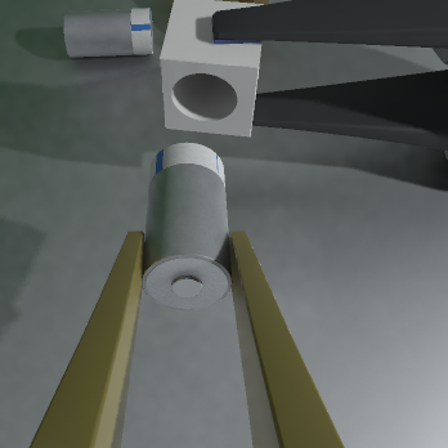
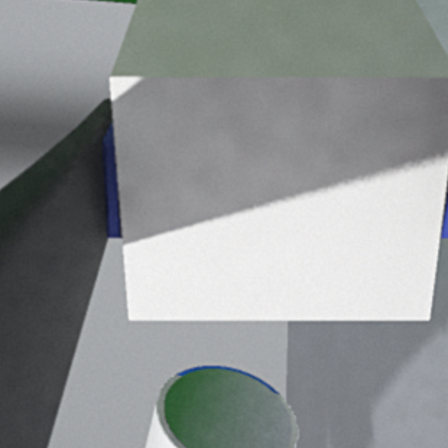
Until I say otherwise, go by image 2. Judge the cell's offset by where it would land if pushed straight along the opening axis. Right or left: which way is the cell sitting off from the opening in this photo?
left
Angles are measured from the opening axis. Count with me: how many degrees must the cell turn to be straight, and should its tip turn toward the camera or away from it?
8.5 degrees, toward the camera.
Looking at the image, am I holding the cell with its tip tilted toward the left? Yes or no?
No
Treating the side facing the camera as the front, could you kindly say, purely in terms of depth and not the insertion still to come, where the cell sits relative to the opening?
Behind it
